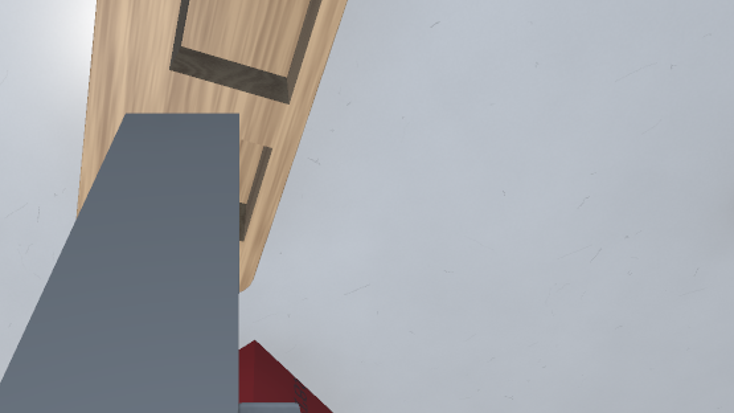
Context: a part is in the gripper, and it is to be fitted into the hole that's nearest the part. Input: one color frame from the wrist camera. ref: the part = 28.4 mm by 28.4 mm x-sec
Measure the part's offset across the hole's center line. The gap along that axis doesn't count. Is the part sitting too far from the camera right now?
No
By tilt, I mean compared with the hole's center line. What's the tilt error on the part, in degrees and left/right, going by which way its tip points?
2° left
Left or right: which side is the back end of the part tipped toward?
Right
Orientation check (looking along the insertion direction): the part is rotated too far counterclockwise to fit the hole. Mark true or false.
True
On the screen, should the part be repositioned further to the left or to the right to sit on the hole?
It should be repositioned further to the right.
